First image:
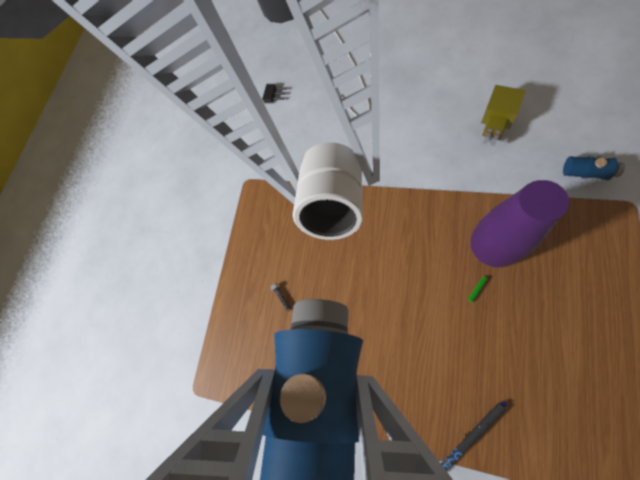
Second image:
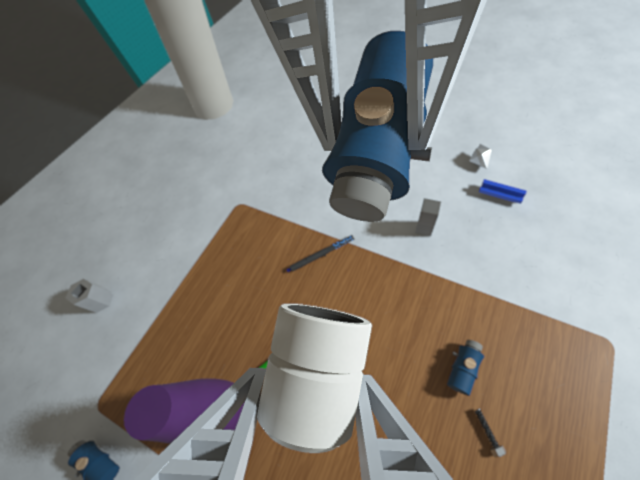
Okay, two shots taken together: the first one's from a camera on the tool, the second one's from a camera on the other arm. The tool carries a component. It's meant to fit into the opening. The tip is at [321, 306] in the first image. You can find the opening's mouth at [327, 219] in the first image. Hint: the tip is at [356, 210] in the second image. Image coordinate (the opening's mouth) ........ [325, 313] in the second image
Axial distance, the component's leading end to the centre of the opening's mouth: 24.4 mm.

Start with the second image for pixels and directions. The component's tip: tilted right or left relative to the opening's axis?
left
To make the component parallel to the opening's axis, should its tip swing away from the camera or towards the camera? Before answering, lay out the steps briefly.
Tip at [356, 210]
30 mm back along its center line: [385, 106]
If it were straight, that would be at [378, 93]
The difference has a component of 10.0 px away from the camera
At about 2.23 px/mm, that's 10.0 / 2.23 = 4.5 mm
Its back end leans asin(4.5 / 30) = 9° that way, so its tip points towards the camera
Answer: away
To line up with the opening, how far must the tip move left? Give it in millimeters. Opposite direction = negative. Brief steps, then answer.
Tip at [356, 210], opening at [325, 313]
Gap along the axis ≈ 24.4 mm
Pushed straight in, it lands at [337, 312]
Its miss has a component of 11.2 px right
Scale that way ≈ 4.49 px/mm
Offset = 11.2 / 4.49 = 2.5 mm
Answer: 2.5
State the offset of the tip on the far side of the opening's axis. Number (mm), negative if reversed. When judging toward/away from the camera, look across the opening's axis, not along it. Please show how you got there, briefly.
The second image: tip at [356, 210], opening at [325, 313]
The first image: tip at [321, 306], opening at [327, 219]
Let g be the gap along the axis, d the offset away from the second image's camera, and s the offset to the right in the second image
s ≈ 2.5 mm
In the second image it looks 24.8 mm out along the axis: 0.99 g + 0.13 d = 24.8
In the first image it looks 22.3 mm out along the axis: 0.76 g + 0.59 d + 0.27 s = 22.3
Solving: g = 24.4 mm, d = 5.3 mm
Answer: 5.3
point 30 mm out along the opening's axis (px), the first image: [320, 318]
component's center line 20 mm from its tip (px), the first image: [314, 393]
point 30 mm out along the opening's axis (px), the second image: [351, 179]
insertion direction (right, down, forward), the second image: [-0.19, 0.98, -0.10]
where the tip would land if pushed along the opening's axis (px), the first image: [326, 231]
